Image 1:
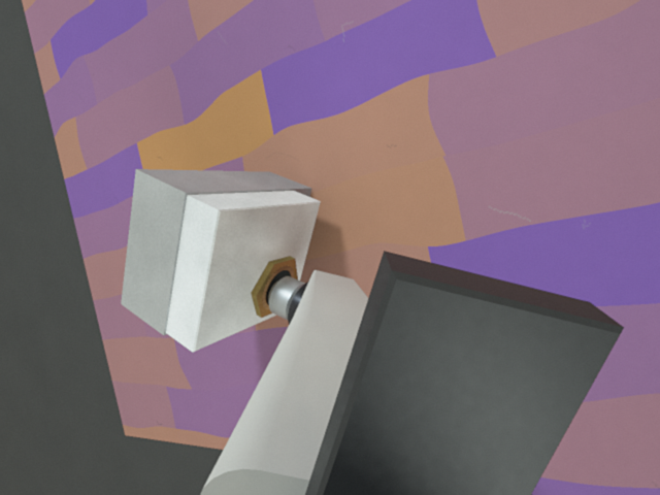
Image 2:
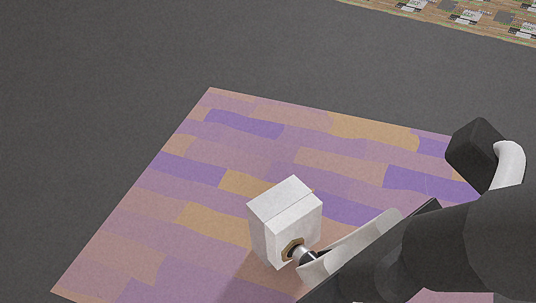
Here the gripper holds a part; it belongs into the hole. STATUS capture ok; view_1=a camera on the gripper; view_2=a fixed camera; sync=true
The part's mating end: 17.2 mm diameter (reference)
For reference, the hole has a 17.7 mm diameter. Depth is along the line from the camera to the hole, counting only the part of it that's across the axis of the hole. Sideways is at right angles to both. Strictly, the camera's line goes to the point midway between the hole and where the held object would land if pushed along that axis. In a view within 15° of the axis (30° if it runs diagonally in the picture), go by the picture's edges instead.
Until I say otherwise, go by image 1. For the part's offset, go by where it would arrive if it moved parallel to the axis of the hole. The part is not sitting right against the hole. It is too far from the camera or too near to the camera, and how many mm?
Too near to the camera, by 5.0 mm.
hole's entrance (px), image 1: (278, 287)
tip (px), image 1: (277, 292)
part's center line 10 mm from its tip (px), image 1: (295, 301)
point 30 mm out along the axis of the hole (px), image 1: (333, 317)
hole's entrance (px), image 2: (293, 250)
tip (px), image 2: (296, 250)
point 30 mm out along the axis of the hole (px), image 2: (314, 272)
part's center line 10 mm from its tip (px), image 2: (303, 256)
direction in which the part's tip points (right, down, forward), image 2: [-0.65, -0.51, 0.56]
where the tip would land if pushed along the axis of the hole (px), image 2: (294, 247)
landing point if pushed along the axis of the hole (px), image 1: (271, 289)
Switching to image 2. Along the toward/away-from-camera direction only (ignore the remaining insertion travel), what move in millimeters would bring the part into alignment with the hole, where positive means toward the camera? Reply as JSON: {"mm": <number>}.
{"mm": -4.8}
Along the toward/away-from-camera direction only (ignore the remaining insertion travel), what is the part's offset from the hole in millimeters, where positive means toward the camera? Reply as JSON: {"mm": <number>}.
{"mm": 4.8}
